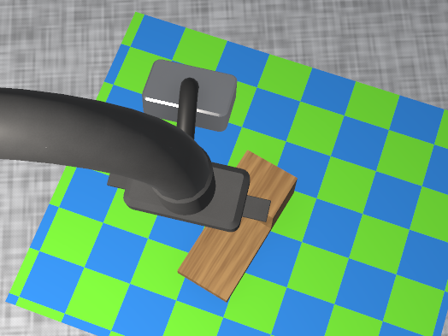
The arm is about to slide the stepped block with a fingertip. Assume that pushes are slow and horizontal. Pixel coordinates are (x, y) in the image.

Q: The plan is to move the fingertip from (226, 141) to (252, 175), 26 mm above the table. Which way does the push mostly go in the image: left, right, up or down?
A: down

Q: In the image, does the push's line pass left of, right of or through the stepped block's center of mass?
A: Right of it

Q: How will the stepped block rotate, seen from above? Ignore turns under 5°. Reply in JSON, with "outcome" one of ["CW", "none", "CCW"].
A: {"outcome": "CW"}
